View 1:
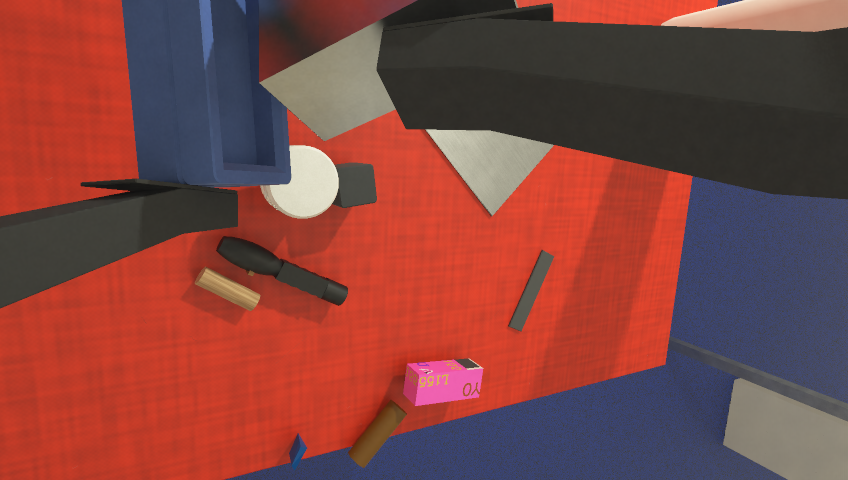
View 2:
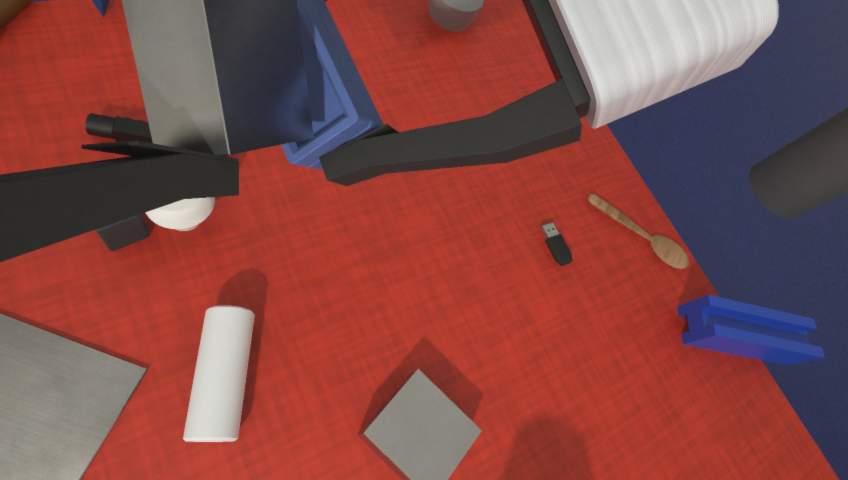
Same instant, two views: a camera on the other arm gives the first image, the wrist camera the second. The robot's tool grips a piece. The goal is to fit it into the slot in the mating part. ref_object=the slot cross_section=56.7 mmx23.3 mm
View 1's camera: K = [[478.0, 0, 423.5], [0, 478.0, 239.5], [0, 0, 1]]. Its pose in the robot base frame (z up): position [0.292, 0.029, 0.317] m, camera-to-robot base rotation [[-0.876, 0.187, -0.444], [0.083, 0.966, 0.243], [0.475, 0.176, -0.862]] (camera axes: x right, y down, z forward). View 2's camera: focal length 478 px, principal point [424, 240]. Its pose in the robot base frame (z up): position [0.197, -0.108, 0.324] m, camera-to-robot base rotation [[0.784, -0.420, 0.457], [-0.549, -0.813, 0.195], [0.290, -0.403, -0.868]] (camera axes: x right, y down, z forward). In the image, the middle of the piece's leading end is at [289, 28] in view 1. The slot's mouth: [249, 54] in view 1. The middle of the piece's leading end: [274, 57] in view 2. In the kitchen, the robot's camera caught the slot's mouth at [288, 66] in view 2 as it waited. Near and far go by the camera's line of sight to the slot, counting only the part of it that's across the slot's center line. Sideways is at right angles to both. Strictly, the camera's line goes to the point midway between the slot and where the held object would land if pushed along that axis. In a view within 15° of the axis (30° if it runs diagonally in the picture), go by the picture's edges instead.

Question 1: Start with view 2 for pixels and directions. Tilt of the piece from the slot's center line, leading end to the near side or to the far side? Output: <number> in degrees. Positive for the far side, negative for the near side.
+15
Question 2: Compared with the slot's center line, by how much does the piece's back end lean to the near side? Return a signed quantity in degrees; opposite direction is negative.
+15
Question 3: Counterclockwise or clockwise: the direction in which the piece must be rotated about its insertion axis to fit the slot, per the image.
counterclockwise
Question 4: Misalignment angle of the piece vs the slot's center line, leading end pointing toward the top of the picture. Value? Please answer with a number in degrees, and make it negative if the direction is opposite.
+9
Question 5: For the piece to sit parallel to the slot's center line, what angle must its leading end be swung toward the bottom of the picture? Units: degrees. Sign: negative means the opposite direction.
+9
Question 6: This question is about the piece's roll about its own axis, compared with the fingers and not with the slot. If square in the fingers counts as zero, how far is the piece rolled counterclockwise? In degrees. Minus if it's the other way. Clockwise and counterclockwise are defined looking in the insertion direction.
+1
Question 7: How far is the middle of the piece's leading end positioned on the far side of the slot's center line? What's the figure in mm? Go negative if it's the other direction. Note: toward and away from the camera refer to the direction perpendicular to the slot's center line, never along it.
-5
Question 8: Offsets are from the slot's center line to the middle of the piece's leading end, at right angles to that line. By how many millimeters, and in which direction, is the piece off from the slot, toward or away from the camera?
5 mm toward the camera
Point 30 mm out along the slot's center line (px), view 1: [354, 40]
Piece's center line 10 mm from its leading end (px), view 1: [323, 9]
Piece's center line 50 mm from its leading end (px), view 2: [173, 43]
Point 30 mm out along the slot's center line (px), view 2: [229, 37]
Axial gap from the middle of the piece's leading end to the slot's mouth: 14 mm
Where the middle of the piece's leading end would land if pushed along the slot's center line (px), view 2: [299, 70]
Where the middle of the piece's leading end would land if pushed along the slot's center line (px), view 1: [239, 35]
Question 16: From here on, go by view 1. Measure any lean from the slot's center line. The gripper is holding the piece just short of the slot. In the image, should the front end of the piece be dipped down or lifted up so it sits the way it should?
up
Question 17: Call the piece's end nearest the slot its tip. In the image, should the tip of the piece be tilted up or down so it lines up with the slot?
up
